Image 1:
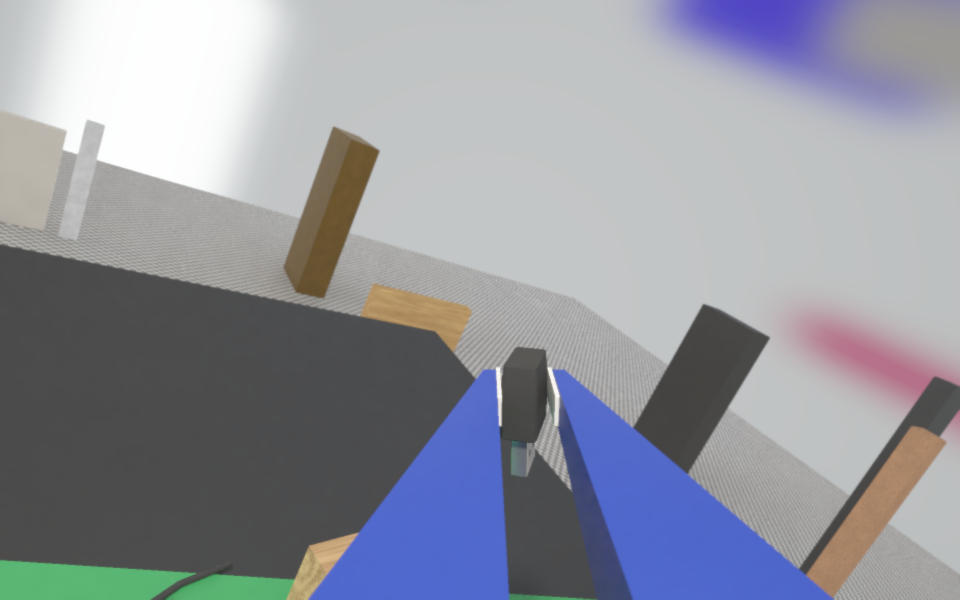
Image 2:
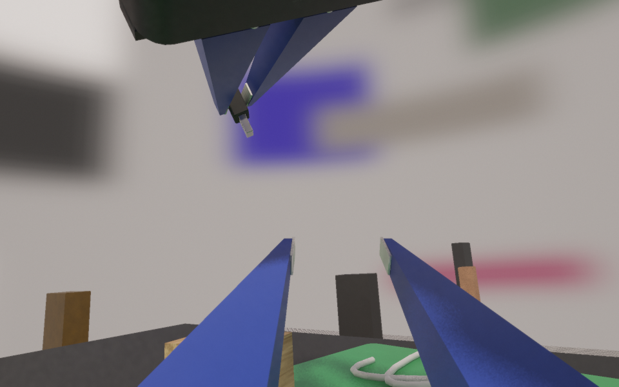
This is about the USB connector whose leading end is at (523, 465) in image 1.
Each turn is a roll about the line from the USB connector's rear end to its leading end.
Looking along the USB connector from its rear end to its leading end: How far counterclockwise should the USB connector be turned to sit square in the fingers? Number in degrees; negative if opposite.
16

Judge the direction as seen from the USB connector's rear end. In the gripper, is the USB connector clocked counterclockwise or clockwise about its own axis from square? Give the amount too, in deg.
clockwise, 16°

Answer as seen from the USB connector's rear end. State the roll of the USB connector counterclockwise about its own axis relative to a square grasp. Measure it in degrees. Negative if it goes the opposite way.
-16
